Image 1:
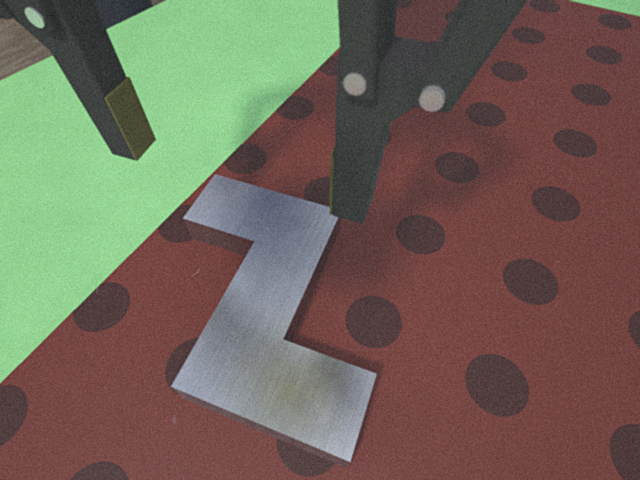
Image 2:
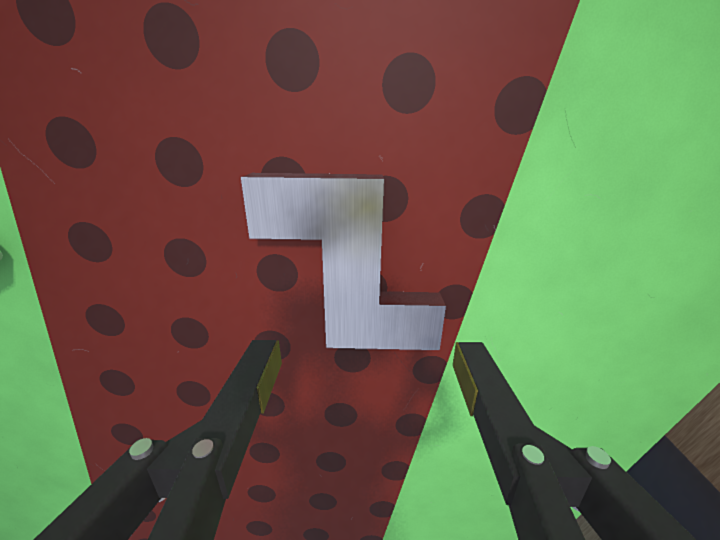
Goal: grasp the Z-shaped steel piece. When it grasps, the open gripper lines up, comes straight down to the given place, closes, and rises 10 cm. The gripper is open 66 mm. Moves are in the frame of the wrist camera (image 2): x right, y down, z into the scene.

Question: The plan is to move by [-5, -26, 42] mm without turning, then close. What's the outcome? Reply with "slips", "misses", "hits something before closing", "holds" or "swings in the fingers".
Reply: misses

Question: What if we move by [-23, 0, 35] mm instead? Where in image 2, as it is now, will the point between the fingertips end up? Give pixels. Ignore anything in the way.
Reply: [317, 334]

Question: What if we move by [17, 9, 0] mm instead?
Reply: [412, 377]

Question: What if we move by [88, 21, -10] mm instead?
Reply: [619, 421]

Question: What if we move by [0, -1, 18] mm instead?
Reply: [365, 339]

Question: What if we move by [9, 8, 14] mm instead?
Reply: [386, 363]

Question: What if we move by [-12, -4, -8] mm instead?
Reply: [333, 348]

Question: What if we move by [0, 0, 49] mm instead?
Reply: [364, 328]
